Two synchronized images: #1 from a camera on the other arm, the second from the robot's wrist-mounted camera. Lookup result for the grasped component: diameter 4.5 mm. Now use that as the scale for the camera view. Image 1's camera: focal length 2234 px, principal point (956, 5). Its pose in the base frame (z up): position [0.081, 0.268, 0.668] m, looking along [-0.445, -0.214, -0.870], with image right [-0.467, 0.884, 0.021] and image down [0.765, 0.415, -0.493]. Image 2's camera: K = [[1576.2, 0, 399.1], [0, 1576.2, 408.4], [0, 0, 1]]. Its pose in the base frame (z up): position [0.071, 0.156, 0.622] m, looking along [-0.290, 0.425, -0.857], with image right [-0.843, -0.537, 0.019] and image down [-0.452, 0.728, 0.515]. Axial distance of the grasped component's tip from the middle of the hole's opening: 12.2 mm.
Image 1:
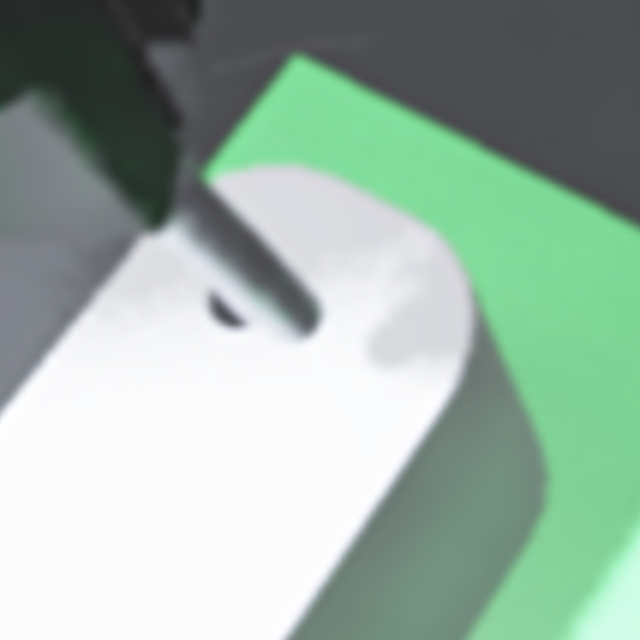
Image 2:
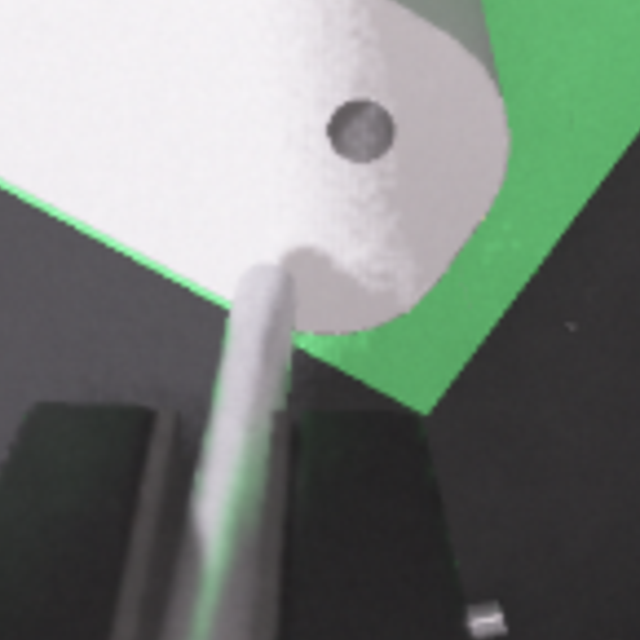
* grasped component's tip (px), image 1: (295, 317)
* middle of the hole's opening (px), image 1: (240, 300)
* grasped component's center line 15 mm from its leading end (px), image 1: (209, 233)
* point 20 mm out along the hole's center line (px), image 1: (163, 189)
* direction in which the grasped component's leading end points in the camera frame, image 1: [0.11, 0.49, 0.87]
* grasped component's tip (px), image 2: (266, 292)
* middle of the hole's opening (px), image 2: (361, 131)
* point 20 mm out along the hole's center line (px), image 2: (360, 244)
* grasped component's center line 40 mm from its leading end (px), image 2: (222, 568)
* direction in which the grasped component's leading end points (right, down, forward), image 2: [-0.02, -0.40, 0.92]
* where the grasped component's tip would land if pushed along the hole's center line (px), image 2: (274, 222)
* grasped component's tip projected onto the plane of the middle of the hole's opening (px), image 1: (334, 377)
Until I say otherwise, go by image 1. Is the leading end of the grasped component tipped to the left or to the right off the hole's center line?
right
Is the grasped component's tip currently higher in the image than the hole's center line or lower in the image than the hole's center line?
lower
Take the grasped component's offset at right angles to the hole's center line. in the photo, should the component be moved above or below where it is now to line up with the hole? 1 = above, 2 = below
1
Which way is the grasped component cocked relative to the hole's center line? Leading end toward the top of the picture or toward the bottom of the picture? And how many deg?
0°
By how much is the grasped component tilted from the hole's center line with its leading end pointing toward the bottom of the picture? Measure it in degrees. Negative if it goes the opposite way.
0
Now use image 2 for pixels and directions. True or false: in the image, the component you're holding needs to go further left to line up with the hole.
False
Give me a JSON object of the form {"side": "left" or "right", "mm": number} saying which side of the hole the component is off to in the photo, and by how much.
{"side": "left", "mm": 6}
